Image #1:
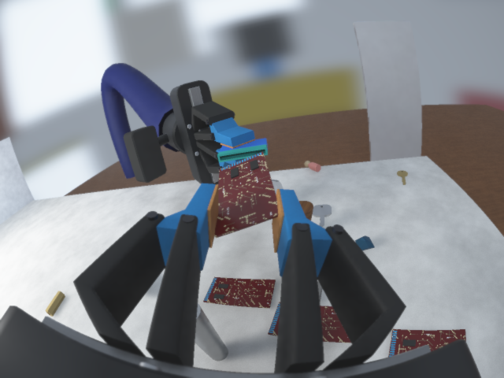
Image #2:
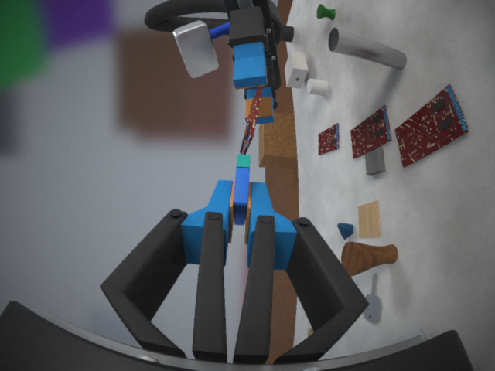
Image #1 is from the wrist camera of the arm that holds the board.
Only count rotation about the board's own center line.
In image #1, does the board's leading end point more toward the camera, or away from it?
away
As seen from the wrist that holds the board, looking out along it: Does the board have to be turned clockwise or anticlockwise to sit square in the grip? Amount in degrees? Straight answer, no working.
clockwise, 26°
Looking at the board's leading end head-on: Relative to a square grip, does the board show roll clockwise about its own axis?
yes
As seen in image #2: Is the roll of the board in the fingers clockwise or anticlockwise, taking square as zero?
clockwise
